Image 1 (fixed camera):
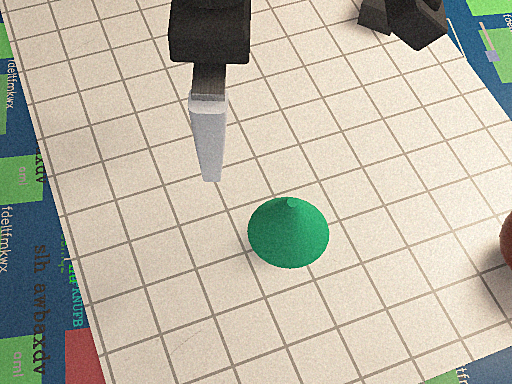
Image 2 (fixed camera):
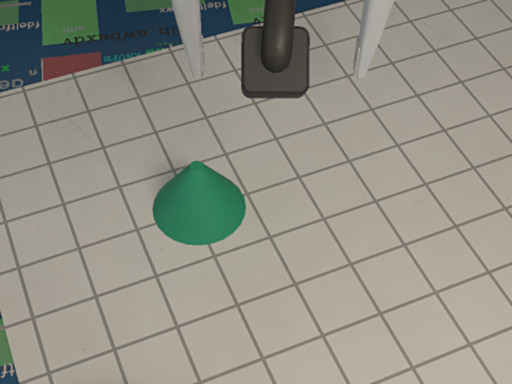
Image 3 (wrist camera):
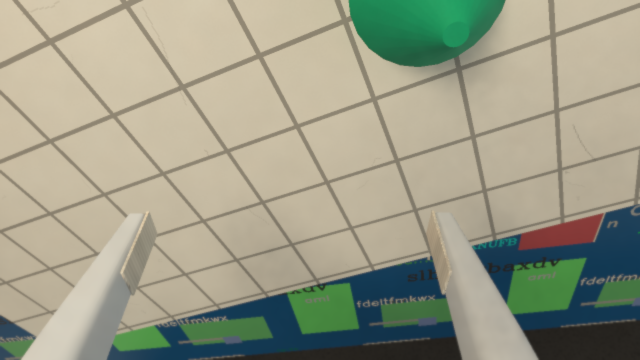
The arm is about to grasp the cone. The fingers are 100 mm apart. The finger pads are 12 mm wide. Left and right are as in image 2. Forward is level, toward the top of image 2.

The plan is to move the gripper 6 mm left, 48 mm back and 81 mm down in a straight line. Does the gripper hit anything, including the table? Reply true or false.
true
